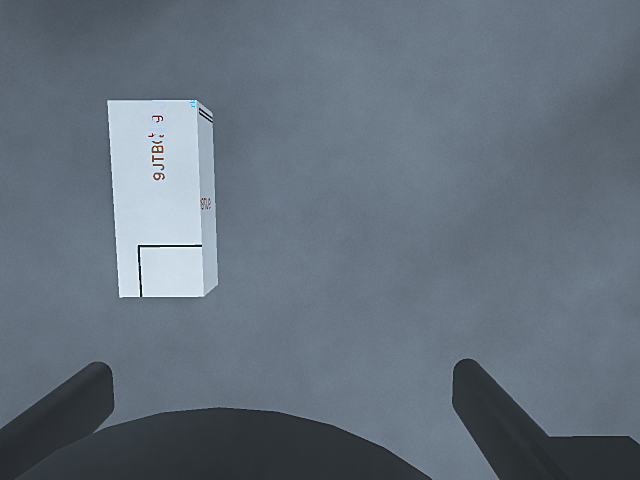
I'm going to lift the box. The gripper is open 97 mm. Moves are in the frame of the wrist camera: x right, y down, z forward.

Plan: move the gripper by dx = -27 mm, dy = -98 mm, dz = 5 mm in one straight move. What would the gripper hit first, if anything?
Nothing

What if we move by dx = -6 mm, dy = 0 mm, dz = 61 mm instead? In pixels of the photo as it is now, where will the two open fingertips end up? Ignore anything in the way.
(174, 335) and (392, 334)

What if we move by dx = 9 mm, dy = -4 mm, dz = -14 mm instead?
(121, 393) and (502, 390)
